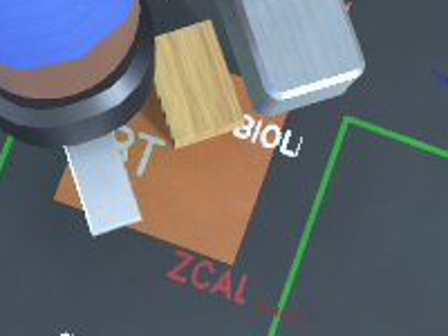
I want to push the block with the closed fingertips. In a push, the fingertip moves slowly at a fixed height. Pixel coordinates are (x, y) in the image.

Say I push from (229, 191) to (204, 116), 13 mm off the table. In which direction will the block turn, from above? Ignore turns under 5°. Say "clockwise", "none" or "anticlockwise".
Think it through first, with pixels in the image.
In the image, it goes mostly up.
The center of mass is at (192, 84).
The push's line passes through the center of mass.
Pushing up, through the center of mass, slides it with almost no turn.
Answer: none
